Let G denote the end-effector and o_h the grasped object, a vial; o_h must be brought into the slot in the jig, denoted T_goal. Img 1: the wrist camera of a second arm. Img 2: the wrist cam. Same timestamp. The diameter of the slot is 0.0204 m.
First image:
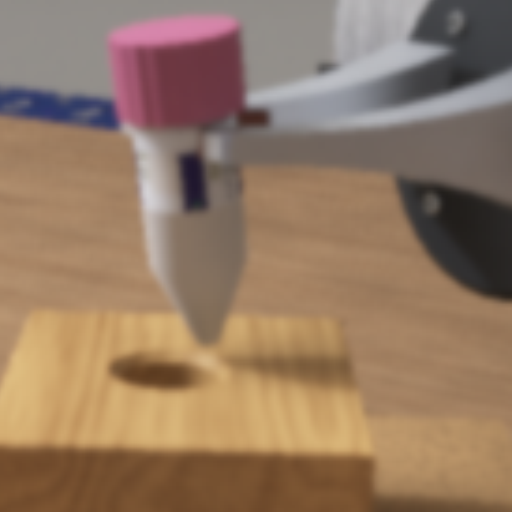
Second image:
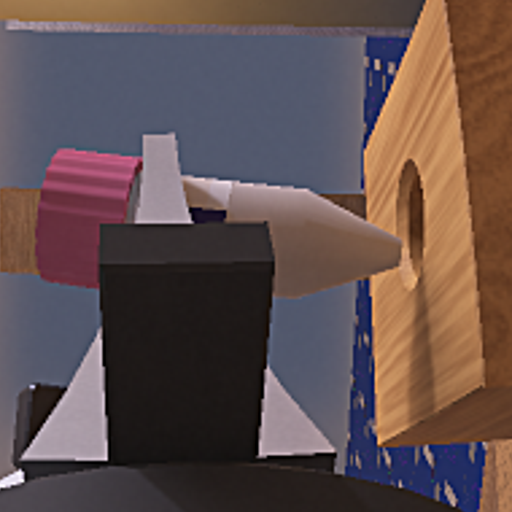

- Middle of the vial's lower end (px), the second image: (400, 253)
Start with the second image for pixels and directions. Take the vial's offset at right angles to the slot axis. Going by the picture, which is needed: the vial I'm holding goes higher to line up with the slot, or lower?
higher
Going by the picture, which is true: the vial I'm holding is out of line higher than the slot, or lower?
lower
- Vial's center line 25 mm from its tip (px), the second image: (258, 240)
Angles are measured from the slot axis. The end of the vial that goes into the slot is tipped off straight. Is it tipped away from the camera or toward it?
toward
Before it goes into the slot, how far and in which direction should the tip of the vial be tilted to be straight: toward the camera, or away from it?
6.6° away from the camera
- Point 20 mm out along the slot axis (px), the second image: (302, 225)
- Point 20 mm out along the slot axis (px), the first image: (171, 271)
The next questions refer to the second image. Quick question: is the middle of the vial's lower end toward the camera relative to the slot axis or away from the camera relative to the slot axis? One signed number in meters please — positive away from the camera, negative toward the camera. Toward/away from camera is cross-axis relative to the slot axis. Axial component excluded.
-0.009
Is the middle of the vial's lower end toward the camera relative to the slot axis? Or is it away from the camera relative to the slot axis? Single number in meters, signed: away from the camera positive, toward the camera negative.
-0.009
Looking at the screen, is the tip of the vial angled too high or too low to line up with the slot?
Too low
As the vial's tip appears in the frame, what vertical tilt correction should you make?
Tip tilted up
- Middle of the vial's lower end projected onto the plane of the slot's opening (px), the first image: (208, 358)
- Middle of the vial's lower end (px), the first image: (208, 341)
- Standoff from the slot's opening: 0.004 m
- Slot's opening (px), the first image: (169, 369)
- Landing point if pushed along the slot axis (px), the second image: (420, 252)
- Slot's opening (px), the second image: (409, 224)
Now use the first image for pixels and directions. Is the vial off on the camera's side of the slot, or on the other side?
the other side
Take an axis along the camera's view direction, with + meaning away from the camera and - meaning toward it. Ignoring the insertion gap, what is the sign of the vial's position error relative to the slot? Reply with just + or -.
+
